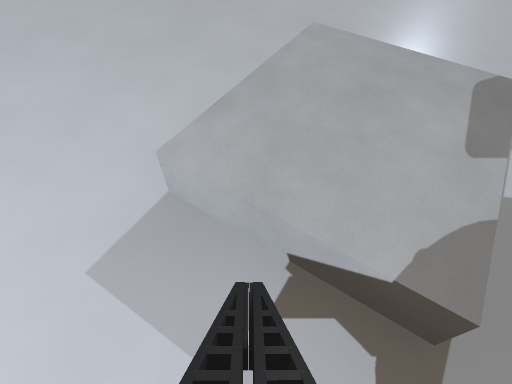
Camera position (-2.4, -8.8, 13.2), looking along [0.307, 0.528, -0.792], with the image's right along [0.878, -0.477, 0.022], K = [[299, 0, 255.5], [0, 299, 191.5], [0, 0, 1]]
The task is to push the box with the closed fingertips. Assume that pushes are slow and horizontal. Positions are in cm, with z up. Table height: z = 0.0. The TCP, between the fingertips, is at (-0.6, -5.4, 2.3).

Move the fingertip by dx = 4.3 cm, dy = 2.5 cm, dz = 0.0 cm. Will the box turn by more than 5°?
No

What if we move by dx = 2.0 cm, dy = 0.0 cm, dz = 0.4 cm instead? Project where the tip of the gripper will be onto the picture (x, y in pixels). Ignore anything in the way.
(294, 263)

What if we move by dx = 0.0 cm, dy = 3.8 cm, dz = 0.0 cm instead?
(208, 214)

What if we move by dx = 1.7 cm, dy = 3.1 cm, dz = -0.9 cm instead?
(249, 221)

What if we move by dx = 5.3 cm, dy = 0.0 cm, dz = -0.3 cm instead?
(357, 235)

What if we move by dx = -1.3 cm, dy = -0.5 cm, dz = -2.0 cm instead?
(225, 335)
